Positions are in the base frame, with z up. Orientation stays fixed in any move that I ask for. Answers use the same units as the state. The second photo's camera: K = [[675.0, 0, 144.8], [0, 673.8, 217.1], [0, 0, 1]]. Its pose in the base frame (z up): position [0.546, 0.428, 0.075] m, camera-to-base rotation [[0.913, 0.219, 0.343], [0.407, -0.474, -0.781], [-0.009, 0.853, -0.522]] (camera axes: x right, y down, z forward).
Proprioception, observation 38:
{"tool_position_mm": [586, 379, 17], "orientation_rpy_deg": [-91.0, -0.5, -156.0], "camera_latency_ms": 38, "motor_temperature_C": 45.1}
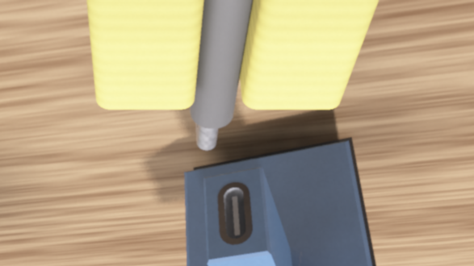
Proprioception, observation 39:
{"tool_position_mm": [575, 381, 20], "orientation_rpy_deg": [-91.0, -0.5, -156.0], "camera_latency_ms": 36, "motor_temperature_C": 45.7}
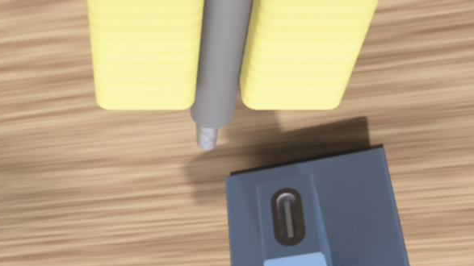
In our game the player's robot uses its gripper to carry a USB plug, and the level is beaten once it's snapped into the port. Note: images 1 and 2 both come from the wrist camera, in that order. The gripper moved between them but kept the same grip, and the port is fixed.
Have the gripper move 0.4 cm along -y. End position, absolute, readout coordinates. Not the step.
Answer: [575, 377, 20]
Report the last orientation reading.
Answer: [-91.0, -0.5, -156.0]
